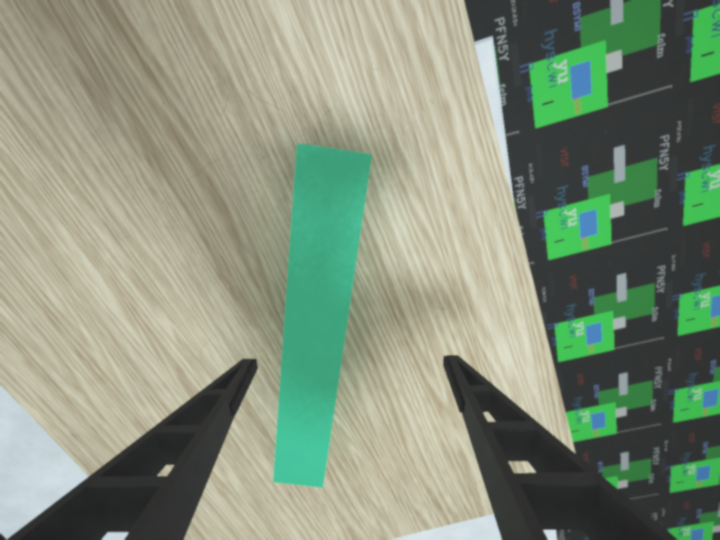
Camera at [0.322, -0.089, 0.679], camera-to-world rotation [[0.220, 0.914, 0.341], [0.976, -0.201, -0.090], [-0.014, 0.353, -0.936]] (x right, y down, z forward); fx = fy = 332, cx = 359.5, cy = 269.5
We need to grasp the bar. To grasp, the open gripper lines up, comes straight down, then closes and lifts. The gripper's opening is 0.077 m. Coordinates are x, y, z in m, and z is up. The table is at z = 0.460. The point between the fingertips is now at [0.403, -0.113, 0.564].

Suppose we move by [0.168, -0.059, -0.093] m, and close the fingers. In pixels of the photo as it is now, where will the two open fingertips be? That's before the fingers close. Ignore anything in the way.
[288, 467] and [376, 466]

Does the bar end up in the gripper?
No.
